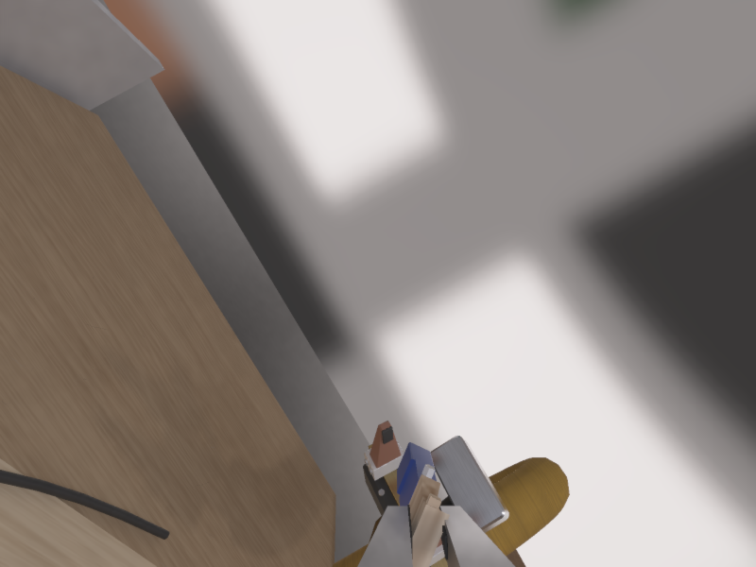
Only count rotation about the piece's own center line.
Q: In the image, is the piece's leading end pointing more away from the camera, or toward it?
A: away
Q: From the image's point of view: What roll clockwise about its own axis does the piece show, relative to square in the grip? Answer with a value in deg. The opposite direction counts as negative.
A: 25
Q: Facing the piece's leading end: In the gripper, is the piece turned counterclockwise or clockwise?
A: counterclockwise
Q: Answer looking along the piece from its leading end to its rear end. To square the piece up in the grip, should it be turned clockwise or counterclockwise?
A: clockwise
